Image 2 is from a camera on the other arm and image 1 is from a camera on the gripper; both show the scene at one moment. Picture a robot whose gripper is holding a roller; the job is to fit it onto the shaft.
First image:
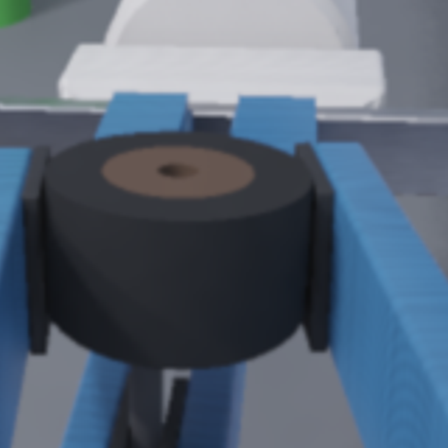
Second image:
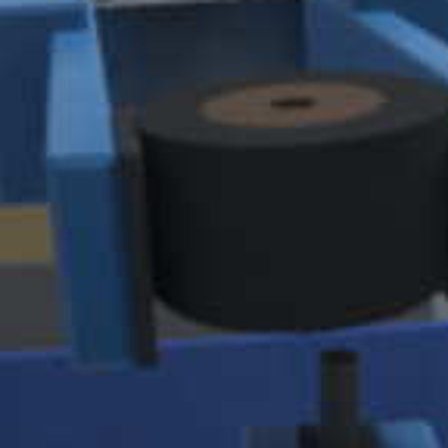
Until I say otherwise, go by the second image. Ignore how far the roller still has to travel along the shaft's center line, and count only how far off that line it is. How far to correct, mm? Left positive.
-4 mm

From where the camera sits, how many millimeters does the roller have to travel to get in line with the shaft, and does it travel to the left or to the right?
4 mm, to the right

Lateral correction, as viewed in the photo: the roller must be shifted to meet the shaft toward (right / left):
Right

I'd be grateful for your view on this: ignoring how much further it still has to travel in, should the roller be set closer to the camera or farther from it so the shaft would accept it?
closer

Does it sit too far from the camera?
Yes.

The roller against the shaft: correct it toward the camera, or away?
toward the camera
